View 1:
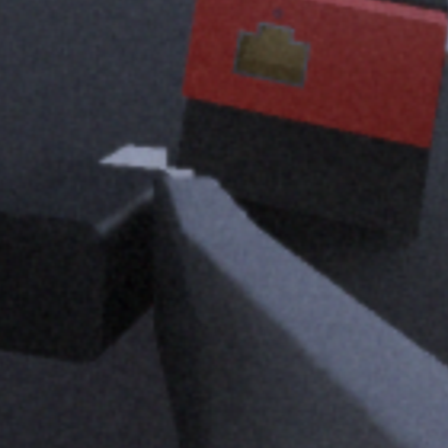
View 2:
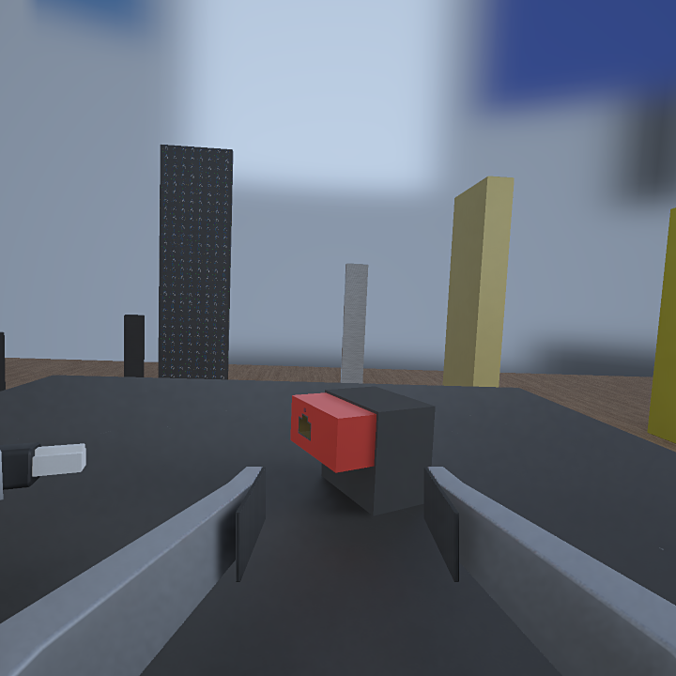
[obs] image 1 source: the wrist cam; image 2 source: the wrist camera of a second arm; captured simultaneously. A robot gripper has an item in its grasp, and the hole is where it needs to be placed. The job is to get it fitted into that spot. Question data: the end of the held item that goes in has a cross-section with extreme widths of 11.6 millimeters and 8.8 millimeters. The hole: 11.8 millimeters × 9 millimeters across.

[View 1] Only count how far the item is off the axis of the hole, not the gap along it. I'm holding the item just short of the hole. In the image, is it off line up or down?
down
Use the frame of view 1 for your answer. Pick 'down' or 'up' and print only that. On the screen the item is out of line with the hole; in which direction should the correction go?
up
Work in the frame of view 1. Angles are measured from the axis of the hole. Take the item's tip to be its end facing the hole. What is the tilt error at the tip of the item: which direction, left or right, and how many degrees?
Right, 7°
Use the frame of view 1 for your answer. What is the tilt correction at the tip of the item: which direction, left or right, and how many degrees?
Left, 7°
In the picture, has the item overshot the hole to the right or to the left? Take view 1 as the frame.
It has overshot to the left.
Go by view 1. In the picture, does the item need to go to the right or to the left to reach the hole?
It needs to go to the right.
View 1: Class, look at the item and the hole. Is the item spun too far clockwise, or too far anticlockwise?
anticlockwise
